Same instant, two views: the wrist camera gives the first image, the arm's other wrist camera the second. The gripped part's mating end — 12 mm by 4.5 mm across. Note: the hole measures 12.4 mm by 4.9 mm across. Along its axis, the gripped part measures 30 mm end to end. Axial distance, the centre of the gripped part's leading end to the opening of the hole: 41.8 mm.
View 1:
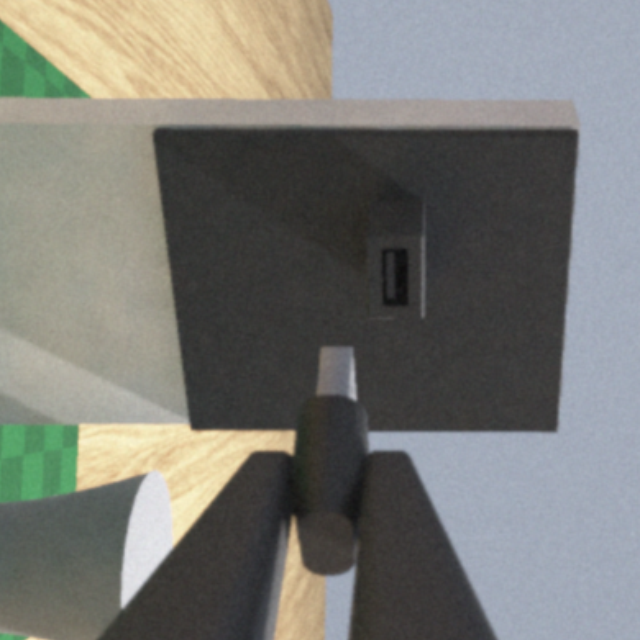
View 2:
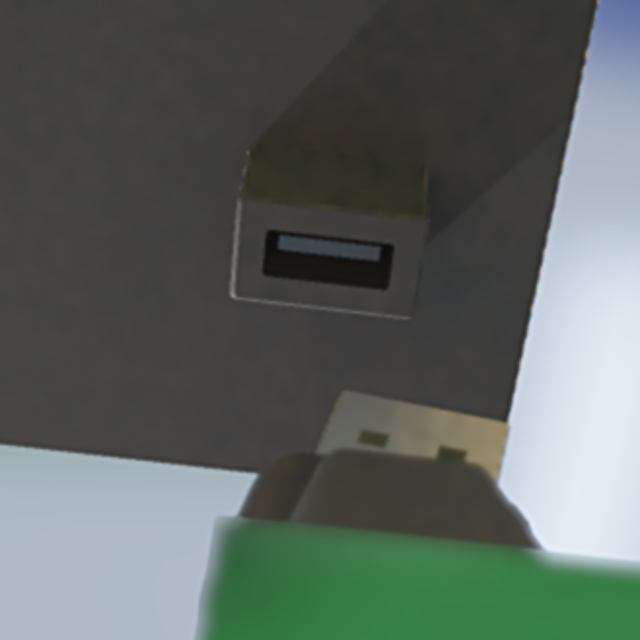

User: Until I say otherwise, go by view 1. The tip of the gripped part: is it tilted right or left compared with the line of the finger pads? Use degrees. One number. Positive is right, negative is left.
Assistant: -1
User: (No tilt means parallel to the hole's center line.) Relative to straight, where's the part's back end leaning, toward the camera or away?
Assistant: It's leaning away from the camera.
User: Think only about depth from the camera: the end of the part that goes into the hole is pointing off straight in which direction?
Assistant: Toward the camera
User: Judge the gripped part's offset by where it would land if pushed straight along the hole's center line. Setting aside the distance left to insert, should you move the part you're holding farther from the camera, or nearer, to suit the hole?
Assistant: Farther
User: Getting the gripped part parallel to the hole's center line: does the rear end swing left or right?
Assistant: left
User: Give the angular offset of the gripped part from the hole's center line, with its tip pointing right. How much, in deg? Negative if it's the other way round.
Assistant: -2
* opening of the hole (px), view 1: [395, 277]
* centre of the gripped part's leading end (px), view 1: [339, 375]
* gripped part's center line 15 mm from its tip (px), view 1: [333, 454]
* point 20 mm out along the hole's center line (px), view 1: [390, 336]
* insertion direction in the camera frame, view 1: [0.00, -0.46, 0.89]
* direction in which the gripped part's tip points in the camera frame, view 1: [-0.02, -0.61, 0.79]
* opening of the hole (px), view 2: [328, 260]
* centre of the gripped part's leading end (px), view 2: [421, 432]
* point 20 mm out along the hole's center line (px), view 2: [319, 358]
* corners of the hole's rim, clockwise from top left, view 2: [265, 228], [395, 244], [388, 291], [261, 276]
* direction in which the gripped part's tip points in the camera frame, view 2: [0.22, -0.57, 0.79]
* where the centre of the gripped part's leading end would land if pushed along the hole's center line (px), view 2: [414, 203]
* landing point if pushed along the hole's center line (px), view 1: [357, 242]
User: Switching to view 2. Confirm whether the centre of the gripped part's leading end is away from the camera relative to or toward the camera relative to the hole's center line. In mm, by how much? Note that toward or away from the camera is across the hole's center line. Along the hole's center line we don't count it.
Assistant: 5.9 mm toward
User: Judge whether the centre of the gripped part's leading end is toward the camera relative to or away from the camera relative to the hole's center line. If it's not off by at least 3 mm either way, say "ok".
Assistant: toward
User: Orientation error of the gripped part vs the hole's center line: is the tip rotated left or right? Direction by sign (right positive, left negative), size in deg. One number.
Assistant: 10
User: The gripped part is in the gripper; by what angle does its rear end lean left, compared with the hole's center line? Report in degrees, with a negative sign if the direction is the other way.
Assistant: 10
